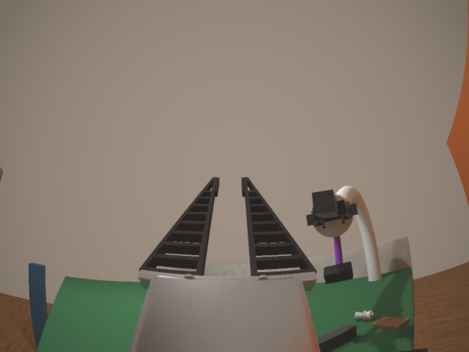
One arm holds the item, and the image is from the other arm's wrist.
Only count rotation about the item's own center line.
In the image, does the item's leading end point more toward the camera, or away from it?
toward

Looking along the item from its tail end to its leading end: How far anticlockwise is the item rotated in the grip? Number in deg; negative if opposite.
+6

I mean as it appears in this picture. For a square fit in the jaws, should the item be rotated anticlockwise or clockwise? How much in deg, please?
6° anticlockwise

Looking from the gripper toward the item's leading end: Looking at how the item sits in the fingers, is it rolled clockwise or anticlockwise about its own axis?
anticlockwise

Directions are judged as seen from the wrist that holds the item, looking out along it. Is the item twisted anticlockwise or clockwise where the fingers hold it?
anticlockwise
